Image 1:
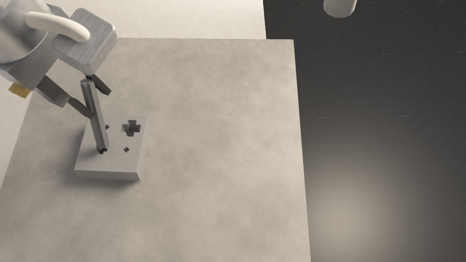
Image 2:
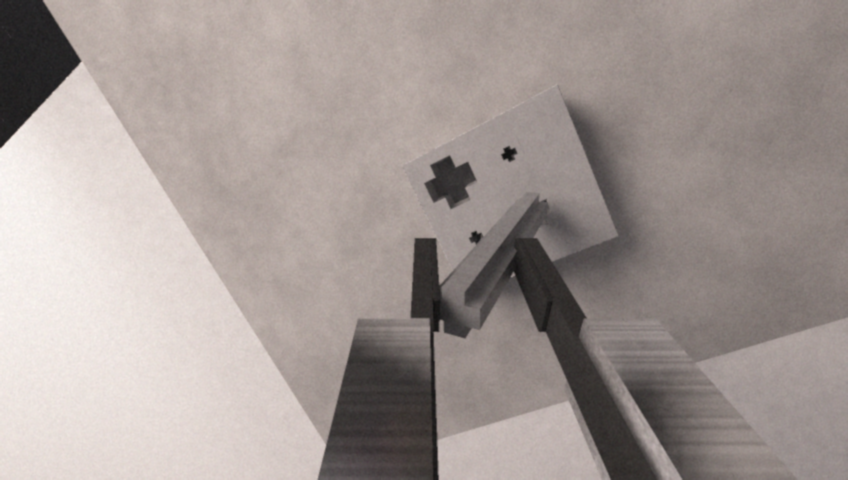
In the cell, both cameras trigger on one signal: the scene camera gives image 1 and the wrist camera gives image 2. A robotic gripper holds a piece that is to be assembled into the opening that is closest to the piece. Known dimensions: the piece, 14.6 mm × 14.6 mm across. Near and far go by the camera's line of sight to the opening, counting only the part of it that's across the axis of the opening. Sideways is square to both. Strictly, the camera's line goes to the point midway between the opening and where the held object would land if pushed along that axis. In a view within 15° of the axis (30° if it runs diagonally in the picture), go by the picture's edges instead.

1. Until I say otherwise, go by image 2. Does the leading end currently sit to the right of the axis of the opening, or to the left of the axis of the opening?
Left
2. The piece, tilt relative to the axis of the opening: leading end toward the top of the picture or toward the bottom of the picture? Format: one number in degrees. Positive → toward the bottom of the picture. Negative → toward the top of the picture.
-9
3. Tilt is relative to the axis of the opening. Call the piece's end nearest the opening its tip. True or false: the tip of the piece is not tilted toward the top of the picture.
False
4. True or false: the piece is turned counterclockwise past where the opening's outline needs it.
False
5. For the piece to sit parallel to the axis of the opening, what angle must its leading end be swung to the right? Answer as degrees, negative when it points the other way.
-18
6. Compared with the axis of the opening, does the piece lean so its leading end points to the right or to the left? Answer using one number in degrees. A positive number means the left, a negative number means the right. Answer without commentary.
-18
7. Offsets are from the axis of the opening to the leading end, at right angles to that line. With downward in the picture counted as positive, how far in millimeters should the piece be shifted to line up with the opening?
+4 mm
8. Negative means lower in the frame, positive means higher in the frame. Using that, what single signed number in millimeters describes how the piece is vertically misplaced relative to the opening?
+4 mm
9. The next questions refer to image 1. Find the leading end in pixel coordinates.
x=103, y=145
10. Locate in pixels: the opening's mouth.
x=101, y=148
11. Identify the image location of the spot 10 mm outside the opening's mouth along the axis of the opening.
x=98, y=144
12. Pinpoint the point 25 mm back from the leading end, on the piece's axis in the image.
x=99, y=130
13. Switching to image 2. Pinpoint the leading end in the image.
x=531, y=207
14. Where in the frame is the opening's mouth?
x=534, y=212
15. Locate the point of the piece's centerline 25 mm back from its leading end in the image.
x=519, y=224
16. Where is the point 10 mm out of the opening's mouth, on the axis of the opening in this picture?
x=537, y=216
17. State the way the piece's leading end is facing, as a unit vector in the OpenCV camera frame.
[0.47, -0.37, 0.80]
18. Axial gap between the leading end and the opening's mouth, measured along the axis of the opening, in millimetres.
7 mm
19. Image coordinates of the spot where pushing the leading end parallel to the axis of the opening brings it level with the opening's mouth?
x=530, y=204
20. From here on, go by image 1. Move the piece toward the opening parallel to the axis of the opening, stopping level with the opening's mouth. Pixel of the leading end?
x=104, y=148
